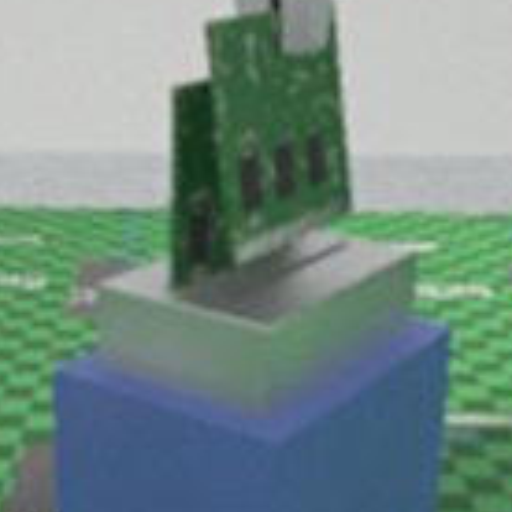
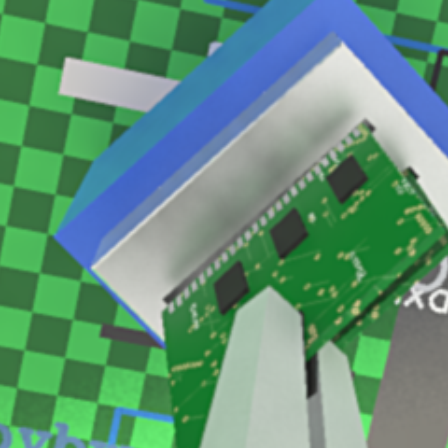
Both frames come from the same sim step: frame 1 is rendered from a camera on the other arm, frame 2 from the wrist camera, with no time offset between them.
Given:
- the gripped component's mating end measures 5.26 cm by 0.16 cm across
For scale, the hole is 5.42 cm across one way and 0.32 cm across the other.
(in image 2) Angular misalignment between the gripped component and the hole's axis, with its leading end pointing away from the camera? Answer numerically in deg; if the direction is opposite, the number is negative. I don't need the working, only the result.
-7

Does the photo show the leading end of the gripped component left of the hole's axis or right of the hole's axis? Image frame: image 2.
Left

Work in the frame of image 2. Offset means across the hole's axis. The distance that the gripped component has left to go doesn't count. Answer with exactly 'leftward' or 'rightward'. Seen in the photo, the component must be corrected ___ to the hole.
rightward

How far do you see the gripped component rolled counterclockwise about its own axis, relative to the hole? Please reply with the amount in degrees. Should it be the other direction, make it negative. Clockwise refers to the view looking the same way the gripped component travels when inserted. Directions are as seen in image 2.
+2

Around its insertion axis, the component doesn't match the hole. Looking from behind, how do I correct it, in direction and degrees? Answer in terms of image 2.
Clockwise by 2°

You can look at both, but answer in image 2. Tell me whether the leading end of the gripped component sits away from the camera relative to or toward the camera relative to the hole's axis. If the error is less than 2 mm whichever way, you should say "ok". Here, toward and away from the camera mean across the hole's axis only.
ok

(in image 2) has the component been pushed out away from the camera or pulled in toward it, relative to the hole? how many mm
pulled in toward the camera, 2 mm

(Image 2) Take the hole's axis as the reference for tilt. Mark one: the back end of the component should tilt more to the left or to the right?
left

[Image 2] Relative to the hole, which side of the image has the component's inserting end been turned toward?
Left
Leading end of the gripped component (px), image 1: (296, 236)
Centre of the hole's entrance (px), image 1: (288, 270)
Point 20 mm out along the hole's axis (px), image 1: (291, 184)
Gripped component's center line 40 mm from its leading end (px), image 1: (278, 56)
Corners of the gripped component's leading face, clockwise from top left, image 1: (232, 265), (346, 212), (352, 212), (238, 265)
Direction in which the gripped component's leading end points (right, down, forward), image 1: [0.13, 0.97, 0.19]
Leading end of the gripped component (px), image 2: (263, 220)
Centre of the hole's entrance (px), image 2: (268, 215)
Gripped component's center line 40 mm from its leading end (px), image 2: (299, 319)
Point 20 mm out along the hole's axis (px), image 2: (272, 246)
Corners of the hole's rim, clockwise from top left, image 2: (161, 299), (365, 117), (376, 129), (172, 310)
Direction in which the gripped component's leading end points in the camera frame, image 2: [-0.16, -0.26, 0.95]
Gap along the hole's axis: 8 mm
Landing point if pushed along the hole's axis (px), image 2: (262, 208)
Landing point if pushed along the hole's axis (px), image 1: (295, 272)
